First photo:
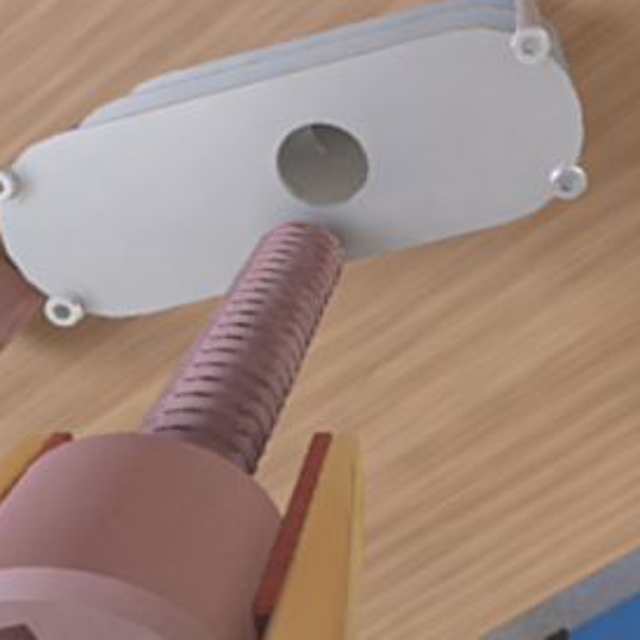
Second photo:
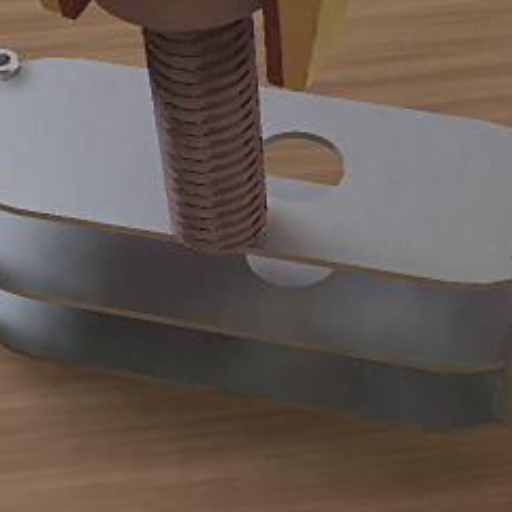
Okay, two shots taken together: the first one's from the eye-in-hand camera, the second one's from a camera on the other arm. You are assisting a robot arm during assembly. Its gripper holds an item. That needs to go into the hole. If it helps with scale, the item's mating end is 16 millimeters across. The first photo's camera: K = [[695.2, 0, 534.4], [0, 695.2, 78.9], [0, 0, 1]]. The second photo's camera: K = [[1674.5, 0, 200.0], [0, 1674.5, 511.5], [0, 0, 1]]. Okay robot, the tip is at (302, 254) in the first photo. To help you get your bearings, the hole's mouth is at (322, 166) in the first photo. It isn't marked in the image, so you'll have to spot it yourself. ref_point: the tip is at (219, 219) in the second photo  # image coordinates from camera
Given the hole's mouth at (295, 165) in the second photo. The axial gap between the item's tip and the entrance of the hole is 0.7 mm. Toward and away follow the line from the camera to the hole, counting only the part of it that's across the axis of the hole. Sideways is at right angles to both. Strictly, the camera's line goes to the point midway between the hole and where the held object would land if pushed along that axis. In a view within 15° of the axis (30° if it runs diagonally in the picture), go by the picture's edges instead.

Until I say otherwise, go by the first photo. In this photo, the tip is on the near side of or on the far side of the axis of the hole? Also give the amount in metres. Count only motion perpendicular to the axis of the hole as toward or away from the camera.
Far side, 0.0173 m
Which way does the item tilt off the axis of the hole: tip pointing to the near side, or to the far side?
Near side
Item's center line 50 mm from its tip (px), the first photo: (168, 505)
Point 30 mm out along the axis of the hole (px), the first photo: (265, 254)
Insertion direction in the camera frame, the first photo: [-0.03, -0.28, 0.96]
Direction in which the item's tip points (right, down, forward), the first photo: [0.00, -0.35, 0.94]
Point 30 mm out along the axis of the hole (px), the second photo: (300, 19)
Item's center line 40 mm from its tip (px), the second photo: (198, 29)
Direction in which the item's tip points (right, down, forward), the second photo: [0.08, 0.52, 0.85]
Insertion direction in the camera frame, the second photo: [0.02, 0.57, 0.82]
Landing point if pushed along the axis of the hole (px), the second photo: (219, 222)
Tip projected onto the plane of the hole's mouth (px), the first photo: (303, 252)
